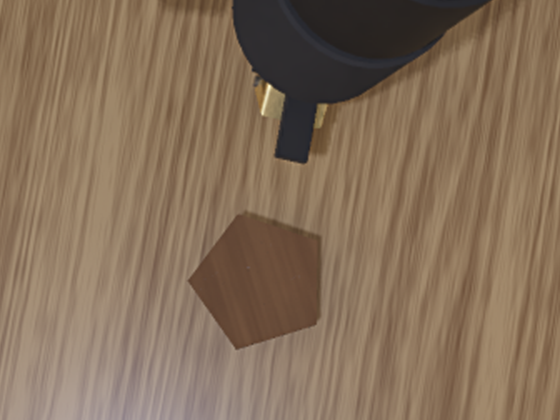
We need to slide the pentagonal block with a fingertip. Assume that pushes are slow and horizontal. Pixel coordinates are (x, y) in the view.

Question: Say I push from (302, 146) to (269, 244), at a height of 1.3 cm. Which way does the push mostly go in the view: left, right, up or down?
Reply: down

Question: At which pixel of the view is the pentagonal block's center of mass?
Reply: (259, 283)

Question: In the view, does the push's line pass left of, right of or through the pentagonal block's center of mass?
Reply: Through it

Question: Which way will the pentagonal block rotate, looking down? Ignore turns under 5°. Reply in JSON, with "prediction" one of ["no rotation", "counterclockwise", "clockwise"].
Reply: {"prediction": "no rotation"}
